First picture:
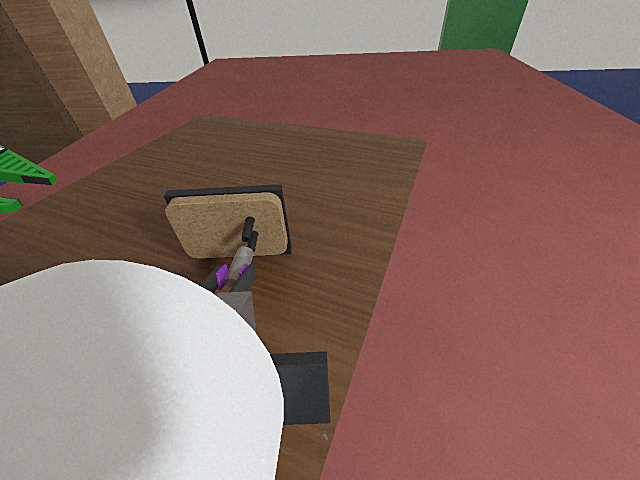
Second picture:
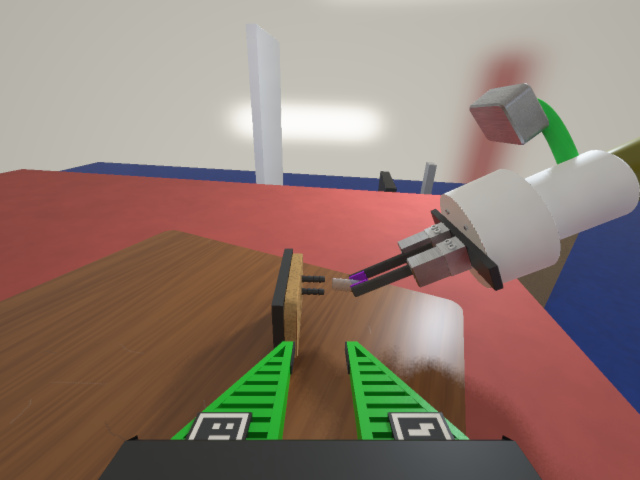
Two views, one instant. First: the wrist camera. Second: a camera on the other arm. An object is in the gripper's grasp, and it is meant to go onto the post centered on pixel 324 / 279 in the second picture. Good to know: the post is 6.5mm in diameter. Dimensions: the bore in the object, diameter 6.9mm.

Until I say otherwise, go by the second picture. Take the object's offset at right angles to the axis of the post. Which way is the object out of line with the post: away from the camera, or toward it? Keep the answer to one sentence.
It is out of line away from the camera.

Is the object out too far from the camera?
Yes

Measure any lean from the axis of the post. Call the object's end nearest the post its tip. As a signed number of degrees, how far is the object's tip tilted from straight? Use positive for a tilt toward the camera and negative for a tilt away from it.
-6°

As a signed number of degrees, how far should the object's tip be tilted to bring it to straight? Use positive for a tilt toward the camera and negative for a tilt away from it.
+6°
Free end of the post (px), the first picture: (245, 239)
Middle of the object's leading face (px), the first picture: (245, 251)
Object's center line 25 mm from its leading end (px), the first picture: (233, 281)
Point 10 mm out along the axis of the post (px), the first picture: (242, 249)
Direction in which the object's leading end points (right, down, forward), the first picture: [0.10, -0.68, 0.73]
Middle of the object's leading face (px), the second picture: (332, 284)
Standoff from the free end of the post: 6.9 mm
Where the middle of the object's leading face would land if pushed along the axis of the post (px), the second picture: (324, 283)
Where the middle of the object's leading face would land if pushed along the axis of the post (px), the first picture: (247, 244)

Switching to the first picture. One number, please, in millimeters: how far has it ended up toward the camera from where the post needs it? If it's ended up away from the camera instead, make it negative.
-4.4 mm

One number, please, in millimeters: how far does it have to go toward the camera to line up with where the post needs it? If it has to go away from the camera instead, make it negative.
+4.4 mm

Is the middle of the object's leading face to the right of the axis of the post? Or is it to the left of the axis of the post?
Right

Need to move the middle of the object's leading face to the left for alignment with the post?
Yes
